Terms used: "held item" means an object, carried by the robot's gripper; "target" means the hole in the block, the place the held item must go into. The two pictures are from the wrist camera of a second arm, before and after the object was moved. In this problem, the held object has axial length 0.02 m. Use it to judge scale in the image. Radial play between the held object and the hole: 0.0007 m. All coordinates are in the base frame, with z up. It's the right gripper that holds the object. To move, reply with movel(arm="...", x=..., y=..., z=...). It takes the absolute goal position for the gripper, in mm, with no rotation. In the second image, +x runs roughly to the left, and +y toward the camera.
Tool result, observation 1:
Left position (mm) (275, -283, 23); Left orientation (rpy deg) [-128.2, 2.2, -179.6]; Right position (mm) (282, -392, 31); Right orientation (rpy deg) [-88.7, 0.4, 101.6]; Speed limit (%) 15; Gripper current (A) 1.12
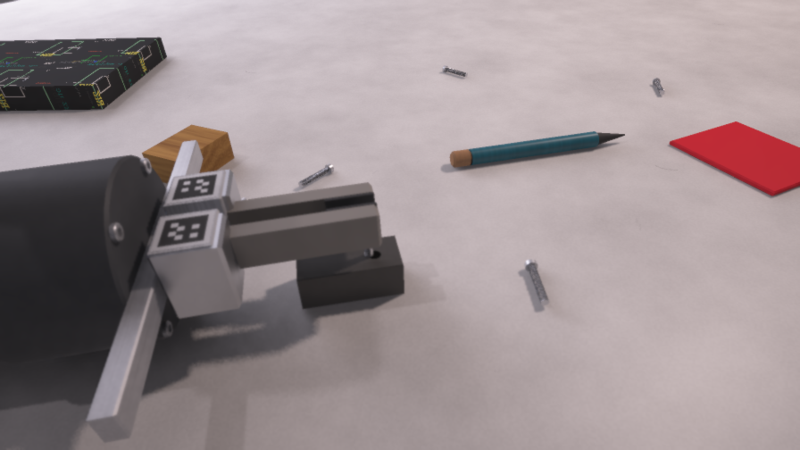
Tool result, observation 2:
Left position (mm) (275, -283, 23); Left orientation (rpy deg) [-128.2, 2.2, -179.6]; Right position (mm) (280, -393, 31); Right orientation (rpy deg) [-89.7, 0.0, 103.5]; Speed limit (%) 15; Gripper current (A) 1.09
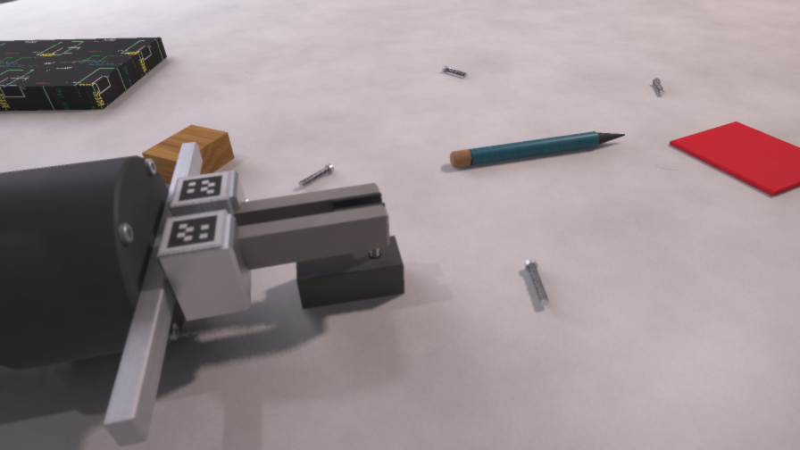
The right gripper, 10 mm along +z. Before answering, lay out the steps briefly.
Now at (280, -393, 31)
Move by (0, 0, 10)
x: 280 + 0 = 280
y: -393 + 0 = -393
z: 31 + 10 = 41
Answer: movel(arm="right", x=280, y=-393, z=41)
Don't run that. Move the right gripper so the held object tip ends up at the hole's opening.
movel(arm="right", x=280, y=-393, z=31)
